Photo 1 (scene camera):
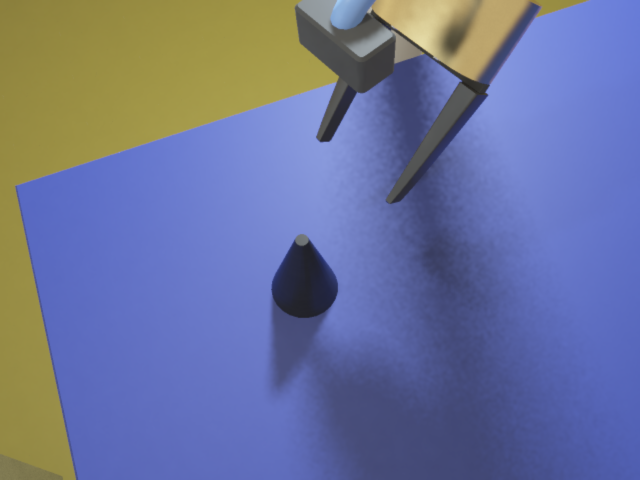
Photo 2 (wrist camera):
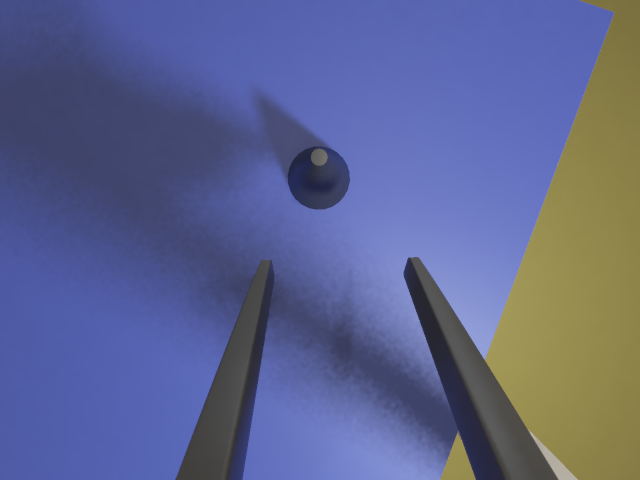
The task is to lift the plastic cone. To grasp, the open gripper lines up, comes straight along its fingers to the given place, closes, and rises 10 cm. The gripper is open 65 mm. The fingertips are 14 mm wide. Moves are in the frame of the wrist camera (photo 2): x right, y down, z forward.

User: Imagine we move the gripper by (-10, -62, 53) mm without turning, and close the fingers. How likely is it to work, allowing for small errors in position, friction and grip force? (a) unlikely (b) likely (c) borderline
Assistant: b

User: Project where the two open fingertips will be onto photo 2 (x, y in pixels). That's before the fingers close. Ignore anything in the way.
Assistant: (273, 172) and (365, 170)

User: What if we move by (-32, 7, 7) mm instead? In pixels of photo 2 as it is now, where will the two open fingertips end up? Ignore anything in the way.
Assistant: (214, 279) and (339, 277)

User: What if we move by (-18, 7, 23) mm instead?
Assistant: (250, 276) and (361, 273)
